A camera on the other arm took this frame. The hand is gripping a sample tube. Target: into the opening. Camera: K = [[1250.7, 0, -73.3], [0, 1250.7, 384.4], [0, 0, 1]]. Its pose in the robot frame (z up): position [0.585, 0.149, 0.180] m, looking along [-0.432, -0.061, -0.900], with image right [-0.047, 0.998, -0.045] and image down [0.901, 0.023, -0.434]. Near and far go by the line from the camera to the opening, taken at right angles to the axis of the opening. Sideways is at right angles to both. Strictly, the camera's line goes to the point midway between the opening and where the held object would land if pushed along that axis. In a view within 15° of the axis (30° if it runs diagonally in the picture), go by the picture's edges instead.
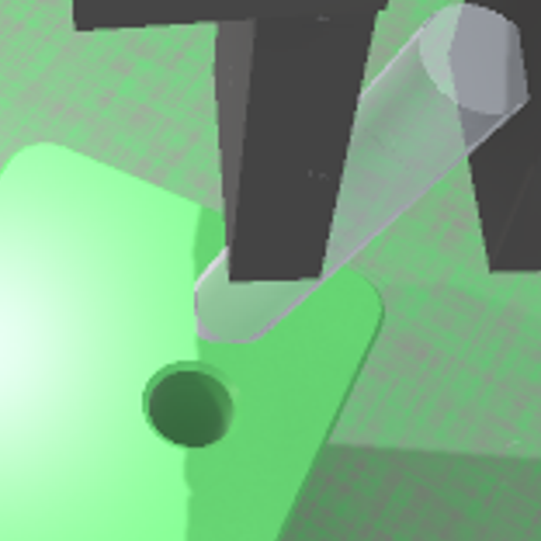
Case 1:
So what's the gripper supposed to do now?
Tilt the sample tube's tail end 13° left, pivoting on its leading end. Move the sample tube 1 mm right and 4 mm toward the camera. Then slide it straight in.
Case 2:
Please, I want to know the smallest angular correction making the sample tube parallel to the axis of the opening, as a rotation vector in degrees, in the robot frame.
[12, -6, 0]
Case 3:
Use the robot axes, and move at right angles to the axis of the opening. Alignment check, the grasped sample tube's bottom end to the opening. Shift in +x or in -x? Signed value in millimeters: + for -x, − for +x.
-4
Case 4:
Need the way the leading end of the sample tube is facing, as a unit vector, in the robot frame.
[-0.10, -0.21, -0.97]
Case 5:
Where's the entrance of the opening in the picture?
(192, 405)
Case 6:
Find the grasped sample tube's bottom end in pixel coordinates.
(206, 331)
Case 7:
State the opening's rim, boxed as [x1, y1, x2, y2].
[149, 367, 235, 444]
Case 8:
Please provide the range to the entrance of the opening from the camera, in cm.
15.3 cm
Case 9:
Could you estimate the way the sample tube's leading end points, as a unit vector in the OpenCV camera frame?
[-0.16, 0.33, 0.93]
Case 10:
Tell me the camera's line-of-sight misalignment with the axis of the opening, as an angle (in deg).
26°
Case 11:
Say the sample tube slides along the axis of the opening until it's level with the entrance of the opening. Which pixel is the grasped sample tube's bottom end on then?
(191, 377)
